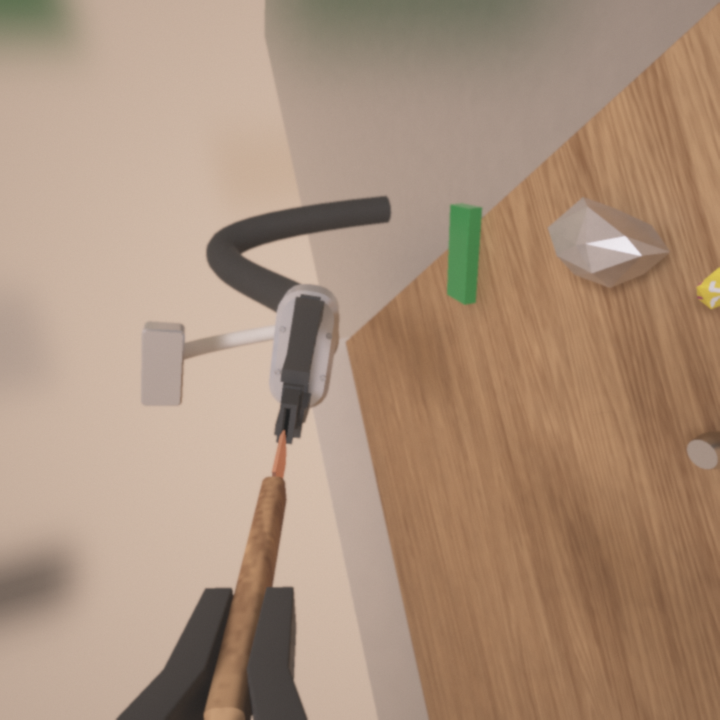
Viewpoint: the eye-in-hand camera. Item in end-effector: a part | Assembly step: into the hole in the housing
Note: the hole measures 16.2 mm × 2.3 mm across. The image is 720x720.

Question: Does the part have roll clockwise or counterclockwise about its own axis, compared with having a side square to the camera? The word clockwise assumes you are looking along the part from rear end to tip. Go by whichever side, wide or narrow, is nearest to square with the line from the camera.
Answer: Counterclockwise
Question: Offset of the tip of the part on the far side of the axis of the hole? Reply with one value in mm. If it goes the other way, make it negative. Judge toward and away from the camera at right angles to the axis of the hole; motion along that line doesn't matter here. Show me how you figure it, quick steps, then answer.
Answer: Tip at (284, 440), hole at (286, 424)
Gap along the axis ≈ 22.8 mm
Pushed straight in, it lands at (289, 418)
Its miss has a component of 6.7 px towards the camera
Scale that way ≈ 1.8 px/mm
Offset = 6.7 / 1.8 = 3.7 mm
So: -3.7
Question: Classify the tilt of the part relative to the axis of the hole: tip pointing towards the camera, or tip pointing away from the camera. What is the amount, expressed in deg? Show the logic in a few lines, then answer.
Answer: Tip at (284, 440)
50 mm back along its center line: (267, 525)
If it were straight, that would be at (268, 513)
The difference has a component of 12.2 px away from the camera
At about 2.44 px/mm, that's 12.2 / 2.44 = 5.0 mm
Its rear end leans asin(5.0 / 50) = 6° that way, so its tip points towards the camera
So: Towards, 6°
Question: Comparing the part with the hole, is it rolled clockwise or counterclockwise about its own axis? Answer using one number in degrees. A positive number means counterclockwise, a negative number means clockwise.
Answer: +10
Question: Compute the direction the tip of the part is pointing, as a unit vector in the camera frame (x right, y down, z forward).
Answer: [-0.04, -0.41, 0.91]
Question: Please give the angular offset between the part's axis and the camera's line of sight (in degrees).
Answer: 36°
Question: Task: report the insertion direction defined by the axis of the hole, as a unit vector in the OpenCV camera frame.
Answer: [-0.06, -0.32, 0.95]
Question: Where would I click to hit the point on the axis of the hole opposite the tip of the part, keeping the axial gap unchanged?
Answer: (281, 447)
